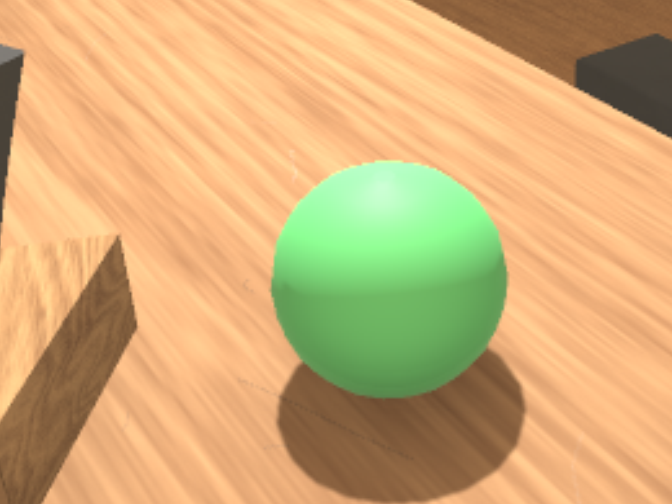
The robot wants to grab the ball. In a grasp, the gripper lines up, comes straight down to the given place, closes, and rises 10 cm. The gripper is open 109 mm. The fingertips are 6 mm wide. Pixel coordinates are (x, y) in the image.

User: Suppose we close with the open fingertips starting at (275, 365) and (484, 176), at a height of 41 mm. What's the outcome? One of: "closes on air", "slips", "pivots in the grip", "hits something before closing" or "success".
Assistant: success
